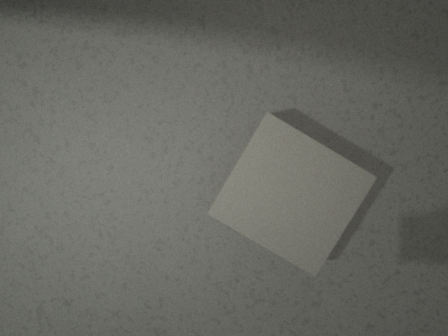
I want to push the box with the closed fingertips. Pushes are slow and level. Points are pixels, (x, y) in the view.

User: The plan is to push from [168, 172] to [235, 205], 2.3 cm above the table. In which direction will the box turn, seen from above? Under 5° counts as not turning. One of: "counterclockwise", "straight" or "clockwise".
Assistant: counterclockwise
